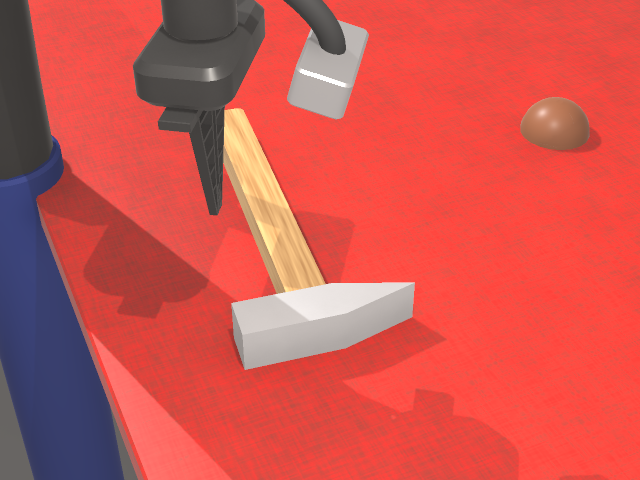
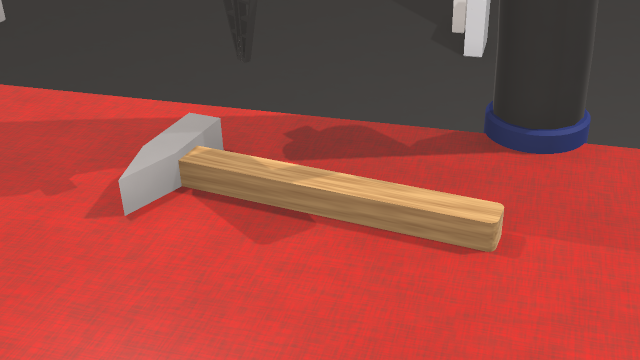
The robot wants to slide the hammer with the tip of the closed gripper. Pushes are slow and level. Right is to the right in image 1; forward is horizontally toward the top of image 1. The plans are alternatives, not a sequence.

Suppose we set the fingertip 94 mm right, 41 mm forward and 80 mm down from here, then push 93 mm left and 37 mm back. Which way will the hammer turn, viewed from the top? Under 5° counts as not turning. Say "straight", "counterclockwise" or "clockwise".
counterclockwise

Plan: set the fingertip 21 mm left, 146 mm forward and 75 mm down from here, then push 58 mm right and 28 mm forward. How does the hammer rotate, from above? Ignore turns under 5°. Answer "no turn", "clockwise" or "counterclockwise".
clockwise

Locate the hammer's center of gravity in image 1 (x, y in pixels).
(303, 305)

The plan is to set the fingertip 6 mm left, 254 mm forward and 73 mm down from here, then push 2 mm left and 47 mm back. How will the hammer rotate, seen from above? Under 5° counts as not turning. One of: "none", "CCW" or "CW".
none

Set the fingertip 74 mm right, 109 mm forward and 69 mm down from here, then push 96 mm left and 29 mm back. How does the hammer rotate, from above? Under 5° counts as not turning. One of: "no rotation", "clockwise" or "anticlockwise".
anticlockwise

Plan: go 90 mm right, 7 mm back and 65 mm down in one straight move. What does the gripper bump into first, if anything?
The hammer

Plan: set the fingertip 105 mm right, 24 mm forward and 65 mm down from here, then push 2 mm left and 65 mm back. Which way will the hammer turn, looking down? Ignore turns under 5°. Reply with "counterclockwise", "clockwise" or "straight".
clockwise

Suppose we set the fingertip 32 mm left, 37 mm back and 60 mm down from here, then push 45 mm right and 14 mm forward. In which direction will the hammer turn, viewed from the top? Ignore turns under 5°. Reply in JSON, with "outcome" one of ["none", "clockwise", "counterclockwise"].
{"outcome": "none"}

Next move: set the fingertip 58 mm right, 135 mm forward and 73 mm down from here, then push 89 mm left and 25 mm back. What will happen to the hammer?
It slides, and turns counterclockwise by about 25° (seen from above).

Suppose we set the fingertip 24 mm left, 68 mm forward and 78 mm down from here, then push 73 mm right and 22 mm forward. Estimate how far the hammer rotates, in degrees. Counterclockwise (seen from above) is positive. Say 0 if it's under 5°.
-18

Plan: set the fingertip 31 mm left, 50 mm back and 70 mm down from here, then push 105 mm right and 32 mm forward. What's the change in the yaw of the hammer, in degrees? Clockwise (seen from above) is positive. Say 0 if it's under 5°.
-13

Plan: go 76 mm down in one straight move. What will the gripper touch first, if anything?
Nothing

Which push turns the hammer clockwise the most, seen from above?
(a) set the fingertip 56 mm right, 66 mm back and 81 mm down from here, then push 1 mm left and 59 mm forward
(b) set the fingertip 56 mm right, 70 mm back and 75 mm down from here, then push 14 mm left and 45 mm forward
(b)

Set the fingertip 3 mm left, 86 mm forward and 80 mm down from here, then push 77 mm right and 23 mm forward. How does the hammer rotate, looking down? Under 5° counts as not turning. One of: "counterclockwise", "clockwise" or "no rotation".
clockwise
